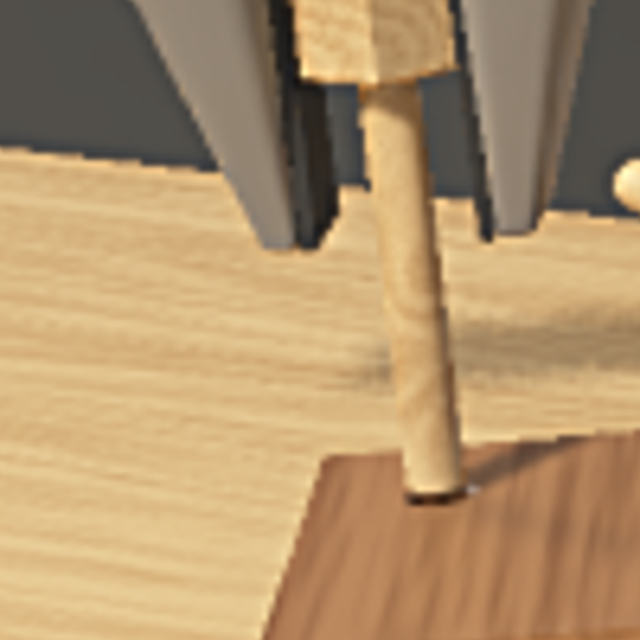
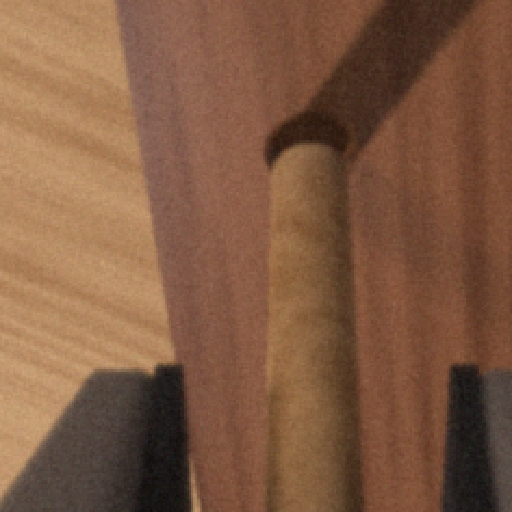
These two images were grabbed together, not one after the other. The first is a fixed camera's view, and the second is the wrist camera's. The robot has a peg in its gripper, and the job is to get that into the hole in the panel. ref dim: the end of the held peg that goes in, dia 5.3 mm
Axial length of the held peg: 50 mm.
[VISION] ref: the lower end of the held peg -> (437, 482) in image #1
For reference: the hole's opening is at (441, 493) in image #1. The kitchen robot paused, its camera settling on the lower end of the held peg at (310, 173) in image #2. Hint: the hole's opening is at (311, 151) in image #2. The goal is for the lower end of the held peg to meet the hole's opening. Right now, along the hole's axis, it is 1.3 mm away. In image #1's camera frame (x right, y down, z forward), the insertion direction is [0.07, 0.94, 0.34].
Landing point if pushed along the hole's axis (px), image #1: (439, 496)
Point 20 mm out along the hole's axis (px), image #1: (413, 278)
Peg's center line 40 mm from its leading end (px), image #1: (383, 44)
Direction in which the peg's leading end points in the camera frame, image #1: [0.06, 0.94, 0.34]
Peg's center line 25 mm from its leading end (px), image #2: (313, 469)
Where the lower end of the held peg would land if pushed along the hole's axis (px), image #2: (310, 161)

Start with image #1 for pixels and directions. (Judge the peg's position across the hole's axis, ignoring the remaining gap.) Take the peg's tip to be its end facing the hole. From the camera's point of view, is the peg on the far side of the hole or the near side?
The near side

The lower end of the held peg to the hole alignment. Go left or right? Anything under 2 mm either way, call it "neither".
neither
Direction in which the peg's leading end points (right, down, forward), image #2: [-0.01, -0.49, 0.87]

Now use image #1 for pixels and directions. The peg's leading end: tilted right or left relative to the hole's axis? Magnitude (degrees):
0°
